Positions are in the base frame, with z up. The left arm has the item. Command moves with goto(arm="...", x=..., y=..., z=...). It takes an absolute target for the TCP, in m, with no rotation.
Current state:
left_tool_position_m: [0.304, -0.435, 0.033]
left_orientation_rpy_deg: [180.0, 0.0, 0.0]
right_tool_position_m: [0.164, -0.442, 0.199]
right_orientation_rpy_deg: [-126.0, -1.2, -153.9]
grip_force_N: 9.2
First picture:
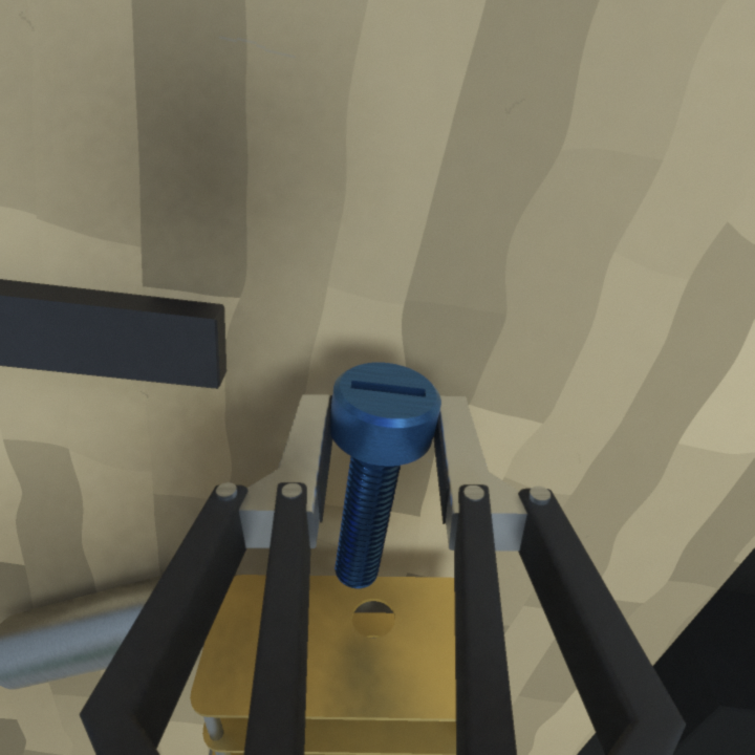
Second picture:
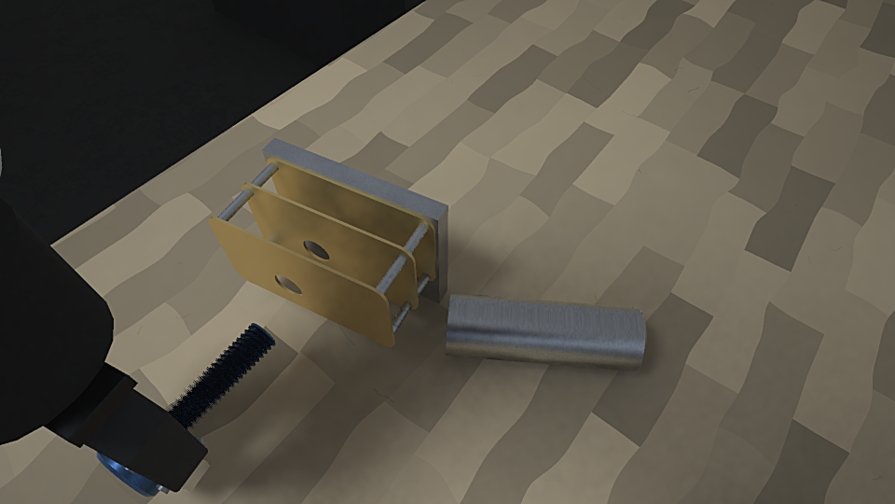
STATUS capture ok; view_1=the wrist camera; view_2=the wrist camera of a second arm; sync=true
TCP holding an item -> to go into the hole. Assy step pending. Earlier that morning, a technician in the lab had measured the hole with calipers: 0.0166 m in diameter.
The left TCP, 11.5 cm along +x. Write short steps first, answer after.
Now at [0.304, -0.435, 0.033]
Move by [0.115, 0.000, 0.000]
x: 0.304 + 0.115 = 0.419
y: -0.435 + 0.000 = -0.435
z: 0.033 + 0.000 = 0.033
Answer: goto(arm="left", x=0.419, y=-0.435, z=0.033)
